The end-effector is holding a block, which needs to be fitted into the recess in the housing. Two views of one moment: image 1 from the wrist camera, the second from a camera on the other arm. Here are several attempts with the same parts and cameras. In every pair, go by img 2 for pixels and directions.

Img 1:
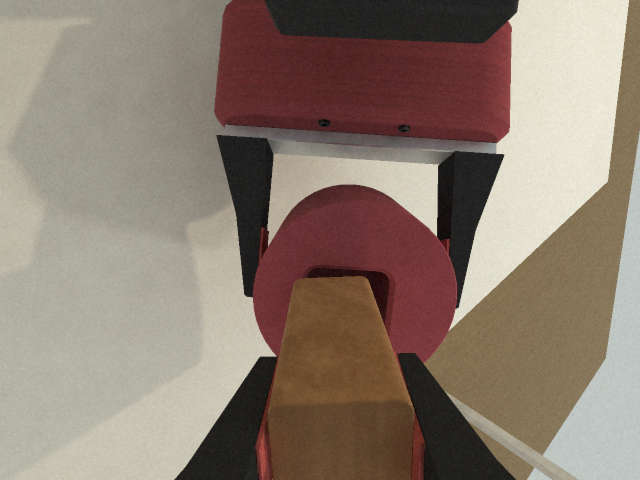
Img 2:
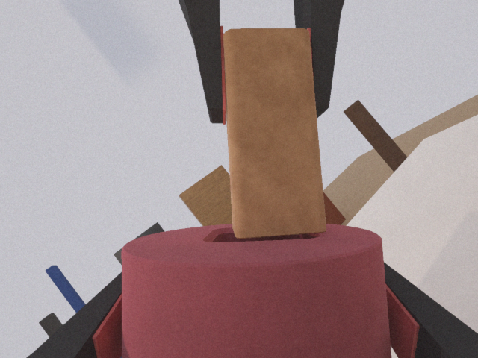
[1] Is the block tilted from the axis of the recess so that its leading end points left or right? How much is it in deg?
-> 1° right

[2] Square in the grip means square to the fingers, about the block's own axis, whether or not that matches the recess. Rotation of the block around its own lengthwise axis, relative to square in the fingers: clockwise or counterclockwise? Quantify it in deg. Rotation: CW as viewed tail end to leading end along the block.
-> 0°

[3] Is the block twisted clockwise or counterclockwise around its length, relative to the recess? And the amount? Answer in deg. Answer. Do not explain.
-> 6° counterclockwise

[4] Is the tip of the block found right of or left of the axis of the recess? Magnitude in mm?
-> 5.5 mm right
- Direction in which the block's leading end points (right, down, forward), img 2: [0.06, 0.99, -0.08]

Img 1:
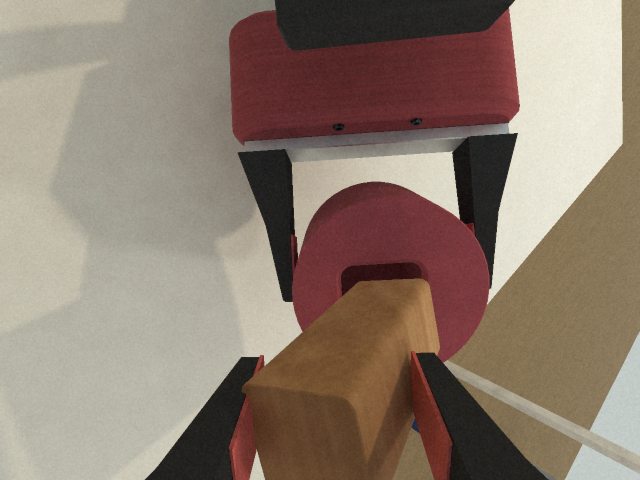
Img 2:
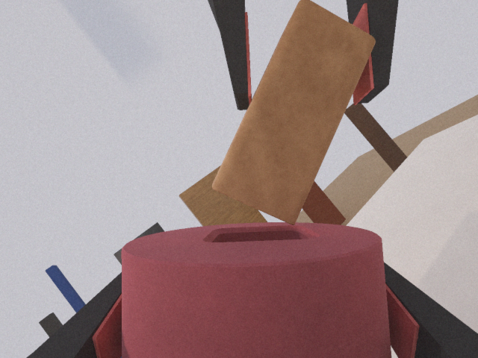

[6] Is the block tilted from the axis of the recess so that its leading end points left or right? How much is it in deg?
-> 27° left

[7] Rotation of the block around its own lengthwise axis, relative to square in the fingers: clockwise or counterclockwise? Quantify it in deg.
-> 11° counterclockwise

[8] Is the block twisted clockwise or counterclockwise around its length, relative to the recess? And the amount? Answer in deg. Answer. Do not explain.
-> 9° counterclockwise

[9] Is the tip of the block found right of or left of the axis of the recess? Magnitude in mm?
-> 3.7 mm left
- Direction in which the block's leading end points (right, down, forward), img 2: [-0.42, 0.91, -0.05]

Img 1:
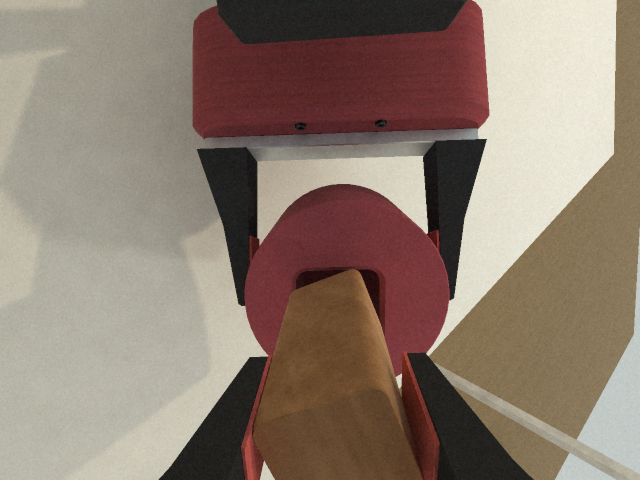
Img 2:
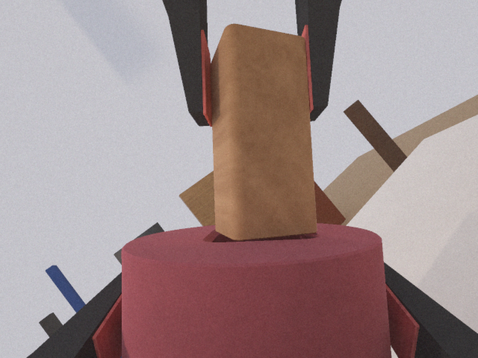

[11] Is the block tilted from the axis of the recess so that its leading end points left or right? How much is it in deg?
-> 0°

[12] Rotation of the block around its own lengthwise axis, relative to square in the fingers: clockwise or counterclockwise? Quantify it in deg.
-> 20° counterclockwise

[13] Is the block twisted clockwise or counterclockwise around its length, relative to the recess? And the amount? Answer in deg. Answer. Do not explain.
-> 20° counterclockwise

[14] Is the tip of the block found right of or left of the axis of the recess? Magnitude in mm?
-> 1.1 mm right
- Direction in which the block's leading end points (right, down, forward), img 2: [0.04, 1.00, -0.08]

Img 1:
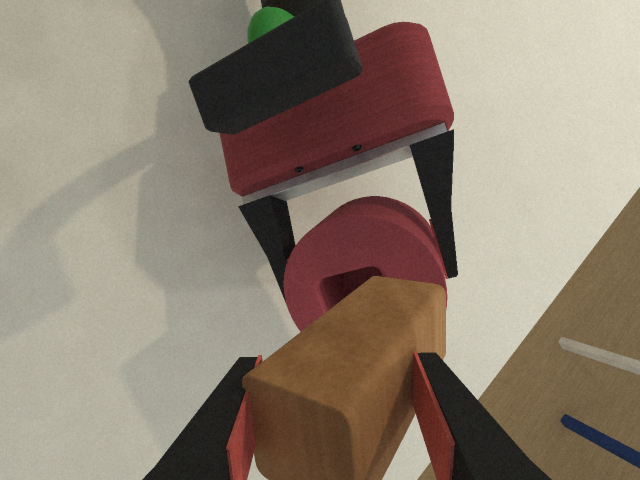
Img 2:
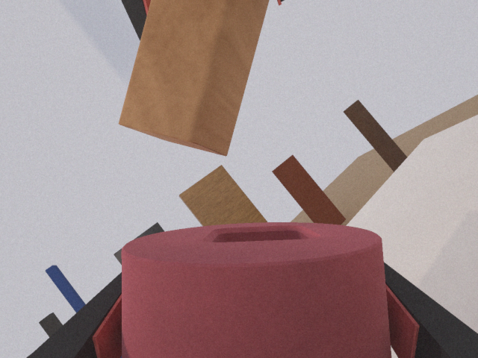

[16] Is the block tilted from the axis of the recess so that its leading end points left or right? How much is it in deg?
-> 17° left

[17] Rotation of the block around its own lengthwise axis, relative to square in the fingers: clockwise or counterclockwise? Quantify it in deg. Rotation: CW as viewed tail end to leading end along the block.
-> 4° counterclockwise

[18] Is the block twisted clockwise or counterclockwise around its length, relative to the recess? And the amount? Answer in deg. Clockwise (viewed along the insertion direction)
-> 15° clockwise

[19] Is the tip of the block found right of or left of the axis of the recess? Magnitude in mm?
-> 28.6 mm left
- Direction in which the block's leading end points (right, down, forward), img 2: [-0.26, 0.96, 0.02]

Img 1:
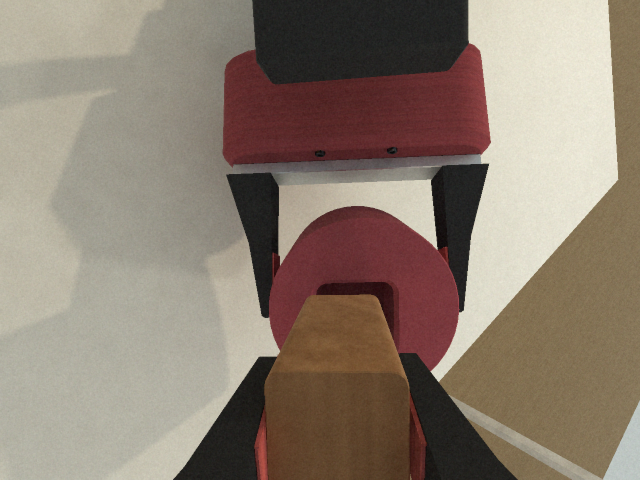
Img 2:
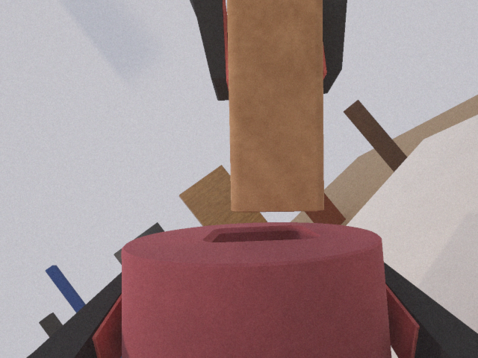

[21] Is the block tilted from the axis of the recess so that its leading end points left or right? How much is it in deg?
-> 2° left

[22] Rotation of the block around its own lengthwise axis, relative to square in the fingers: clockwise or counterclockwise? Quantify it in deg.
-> 1° clockwise

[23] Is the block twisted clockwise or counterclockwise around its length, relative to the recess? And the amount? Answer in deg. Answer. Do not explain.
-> 1° clockwise

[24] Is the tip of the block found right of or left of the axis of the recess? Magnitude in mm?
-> 5.9 mm right
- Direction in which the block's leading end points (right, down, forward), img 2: [0.02, 1.00, 0.03]
